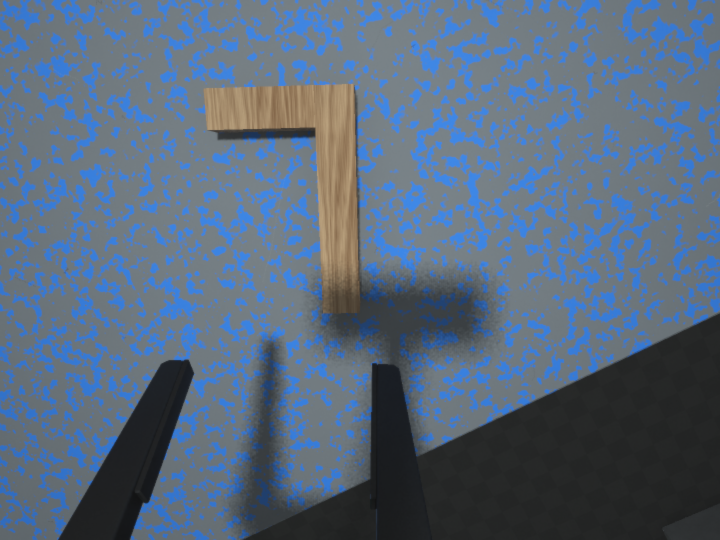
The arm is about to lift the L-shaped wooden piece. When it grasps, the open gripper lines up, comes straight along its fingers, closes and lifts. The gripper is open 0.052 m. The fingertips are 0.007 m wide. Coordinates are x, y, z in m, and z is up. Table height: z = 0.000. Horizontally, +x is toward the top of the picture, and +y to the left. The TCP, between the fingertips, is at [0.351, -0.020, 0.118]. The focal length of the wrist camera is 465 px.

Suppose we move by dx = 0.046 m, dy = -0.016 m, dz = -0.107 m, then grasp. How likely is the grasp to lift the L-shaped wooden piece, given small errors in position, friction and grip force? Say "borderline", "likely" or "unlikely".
likely
